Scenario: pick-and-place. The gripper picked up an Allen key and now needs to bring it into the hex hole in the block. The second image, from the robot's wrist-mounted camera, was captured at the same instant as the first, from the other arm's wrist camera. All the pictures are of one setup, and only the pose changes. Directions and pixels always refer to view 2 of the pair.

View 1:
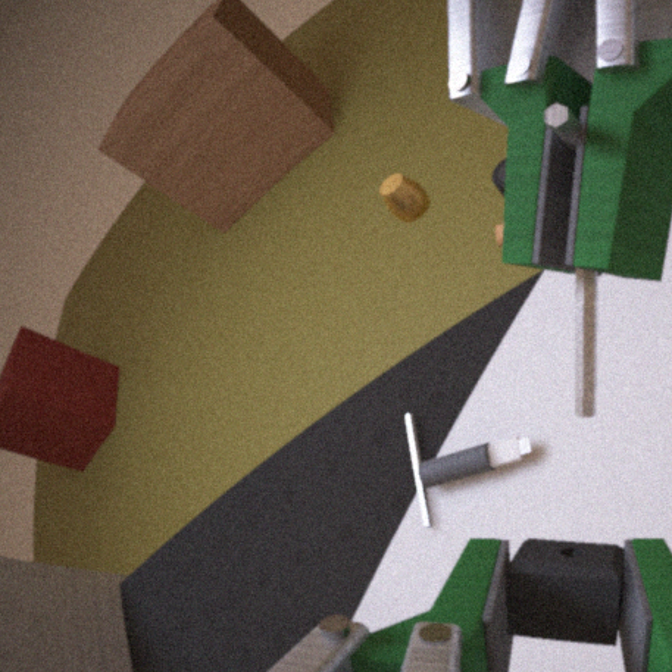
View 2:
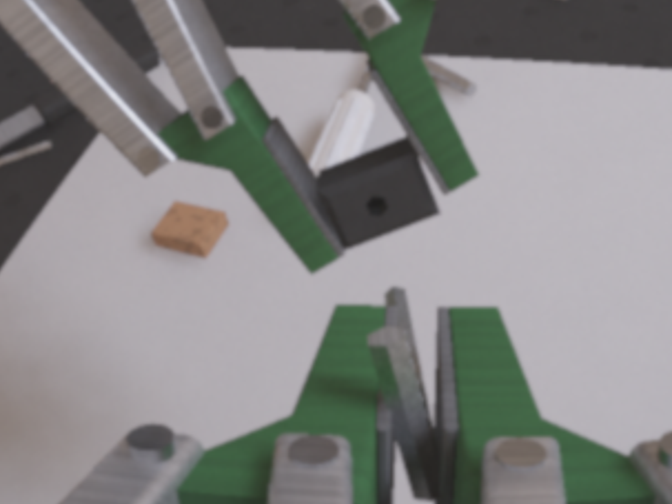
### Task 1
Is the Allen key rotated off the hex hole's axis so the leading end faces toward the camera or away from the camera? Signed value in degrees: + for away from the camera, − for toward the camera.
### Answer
3
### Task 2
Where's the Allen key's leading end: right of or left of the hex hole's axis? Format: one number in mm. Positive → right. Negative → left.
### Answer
0.4
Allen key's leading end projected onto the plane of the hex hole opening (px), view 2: [385, 243]
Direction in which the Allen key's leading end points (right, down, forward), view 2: [-0.07, -0.18, 0.98]

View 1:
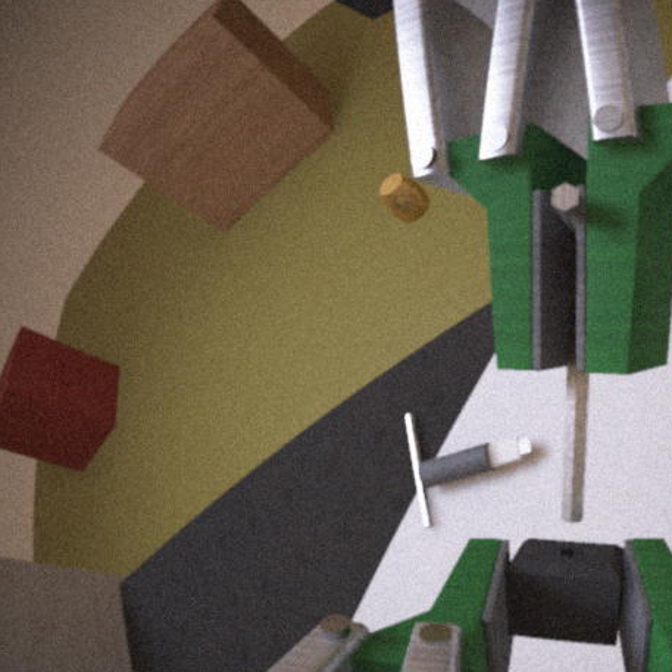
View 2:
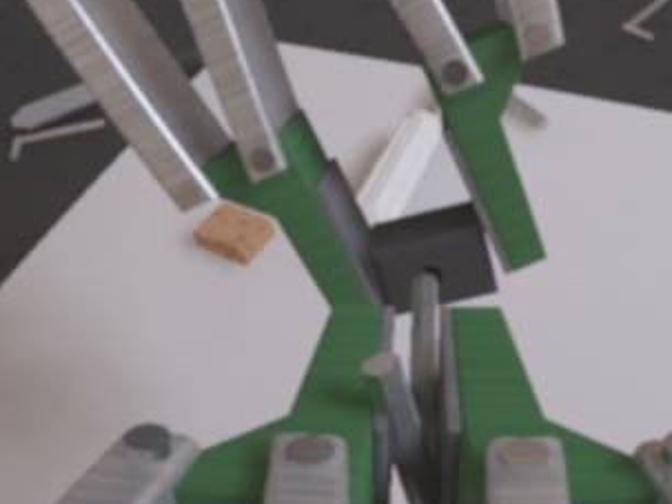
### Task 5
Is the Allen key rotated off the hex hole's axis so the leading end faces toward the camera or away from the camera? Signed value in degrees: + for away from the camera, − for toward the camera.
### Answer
-3
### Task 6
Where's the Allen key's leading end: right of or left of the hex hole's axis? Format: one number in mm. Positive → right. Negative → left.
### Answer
-1.0
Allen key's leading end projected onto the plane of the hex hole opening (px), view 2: [424, 264]
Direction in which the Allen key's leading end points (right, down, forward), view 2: [0.03, -0.27, 0.96]
